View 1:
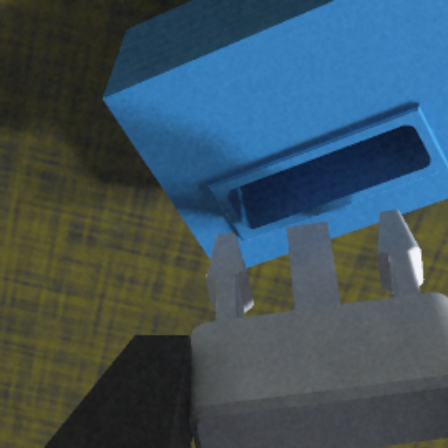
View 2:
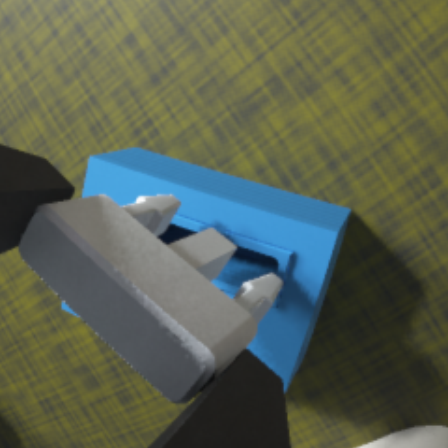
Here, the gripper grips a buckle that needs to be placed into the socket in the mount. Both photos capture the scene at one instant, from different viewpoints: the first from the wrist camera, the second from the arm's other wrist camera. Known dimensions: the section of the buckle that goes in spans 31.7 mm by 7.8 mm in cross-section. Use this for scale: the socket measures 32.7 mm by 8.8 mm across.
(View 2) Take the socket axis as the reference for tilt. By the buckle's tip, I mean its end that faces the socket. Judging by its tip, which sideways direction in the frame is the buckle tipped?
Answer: Right
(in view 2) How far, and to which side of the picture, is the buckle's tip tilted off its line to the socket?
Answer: 5° to the right
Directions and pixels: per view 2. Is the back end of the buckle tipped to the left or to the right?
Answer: left
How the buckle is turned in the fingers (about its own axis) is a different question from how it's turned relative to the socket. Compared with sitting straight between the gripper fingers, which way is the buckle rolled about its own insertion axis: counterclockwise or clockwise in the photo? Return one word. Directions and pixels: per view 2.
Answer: counterclockwise
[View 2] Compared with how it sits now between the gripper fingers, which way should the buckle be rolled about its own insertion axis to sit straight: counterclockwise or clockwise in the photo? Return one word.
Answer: clockwise
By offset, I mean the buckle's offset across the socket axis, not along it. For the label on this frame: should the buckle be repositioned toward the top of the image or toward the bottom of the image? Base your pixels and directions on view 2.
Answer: Bottom
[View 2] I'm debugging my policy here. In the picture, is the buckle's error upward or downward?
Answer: Upward
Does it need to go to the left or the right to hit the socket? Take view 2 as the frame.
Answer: left
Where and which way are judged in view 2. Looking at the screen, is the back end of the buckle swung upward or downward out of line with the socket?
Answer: upward
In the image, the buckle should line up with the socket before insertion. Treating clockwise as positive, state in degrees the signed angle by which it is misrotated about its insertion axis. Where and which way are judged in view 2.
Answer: +18°
